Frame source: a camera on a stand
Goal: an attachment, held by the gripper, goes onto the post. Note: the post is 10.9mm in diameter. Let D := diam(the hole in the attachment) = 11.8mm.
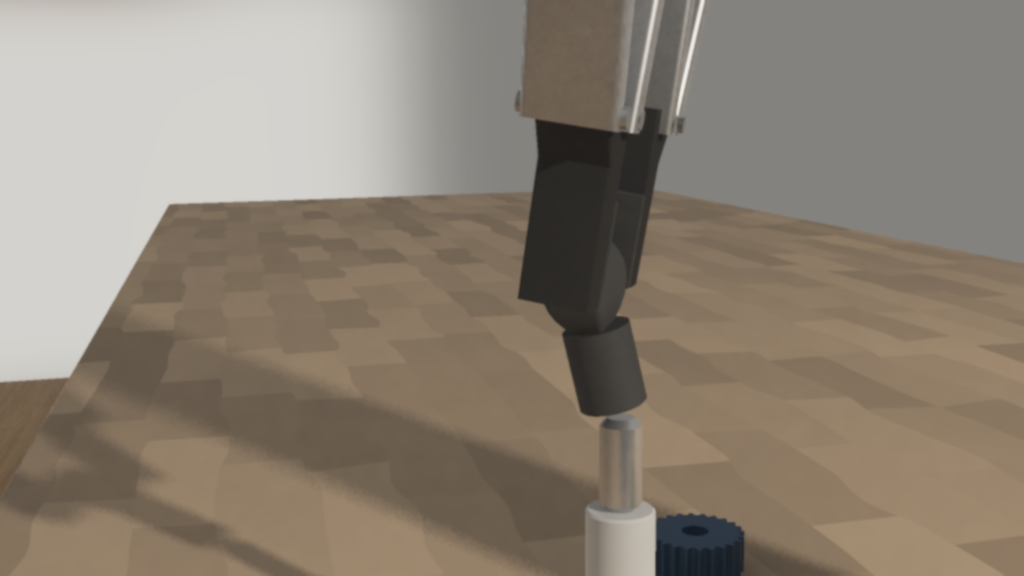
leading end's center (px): [613, 404]
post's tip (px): [620, 416]
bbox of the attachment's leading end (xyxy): [580, 391, 646, 417]
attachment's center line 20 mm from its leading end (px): [596, 329]
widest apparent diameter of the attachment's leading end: 68 px
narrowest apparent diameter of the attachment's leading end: 21 px
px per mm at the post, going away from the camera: 1.1
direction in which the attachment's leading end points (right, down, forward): [0.24, 0.95, 0.19]
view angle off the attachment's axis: 72.0 deg
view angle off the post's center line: 74.0 deg
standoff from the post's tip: 3 mm
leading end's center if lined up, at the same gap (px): [620, 404]
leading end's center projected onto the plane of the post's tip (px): [613, 416]

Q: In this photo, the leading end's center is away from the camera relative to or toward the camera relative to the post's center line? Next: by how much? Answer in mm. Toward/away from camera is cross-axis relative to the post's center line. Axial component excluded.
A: 0 mm

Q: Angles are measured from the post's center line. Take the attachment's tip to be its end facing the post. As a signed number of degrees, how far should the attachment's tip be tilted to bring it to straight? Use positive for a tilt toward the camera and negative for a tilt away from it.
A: +3.1°

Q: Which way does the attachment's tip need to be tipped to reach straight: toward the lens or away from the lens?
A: Toward the lens, by 3.1°.

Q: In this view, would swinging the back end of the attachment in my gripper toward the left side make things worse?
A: Yes
